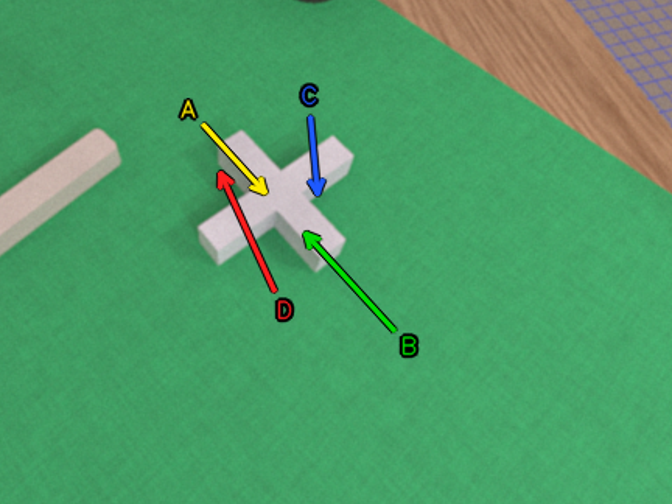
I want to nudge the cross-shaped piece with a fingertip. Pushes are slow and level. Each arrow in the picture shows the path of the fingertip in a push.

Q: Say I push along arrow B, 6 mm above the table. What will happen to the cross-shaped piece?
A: It slides along with almost no turn.
